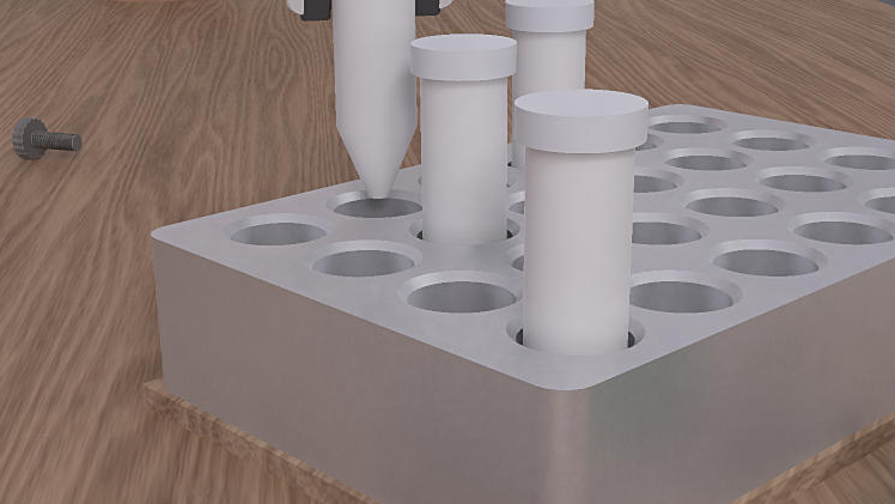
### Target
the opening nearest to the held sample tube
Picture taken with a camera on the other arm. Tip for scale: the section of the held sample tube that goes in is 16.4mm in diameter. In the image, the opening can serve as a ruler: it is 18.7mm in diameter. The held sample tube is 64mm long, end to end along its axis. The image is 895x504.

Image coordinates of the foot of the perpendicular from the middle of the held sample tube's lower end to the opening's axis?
x=378, y=197

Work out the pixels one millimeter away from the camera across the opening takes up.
1.3

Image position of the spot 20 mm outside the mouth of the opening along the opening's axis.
x=375, y=107

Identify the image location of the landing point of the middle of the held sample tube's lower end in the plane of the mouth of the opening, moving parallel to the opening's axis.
x=378, y=201

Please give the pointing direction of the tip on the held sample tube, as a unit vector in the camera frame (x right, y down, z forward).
[0.01, 0.94, 0.35]

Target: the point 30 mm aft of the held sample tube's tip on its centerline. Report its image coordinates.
x=374, y=50

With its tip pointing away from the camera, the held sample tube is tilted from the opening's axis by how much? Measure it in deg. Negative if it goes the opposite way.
0

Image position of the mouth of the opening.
x=378, y=203

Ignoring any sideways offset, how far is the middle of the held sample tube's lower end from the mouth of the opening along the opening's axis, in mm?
1.3 mm

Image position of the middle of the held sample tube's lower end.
x=378, y=196
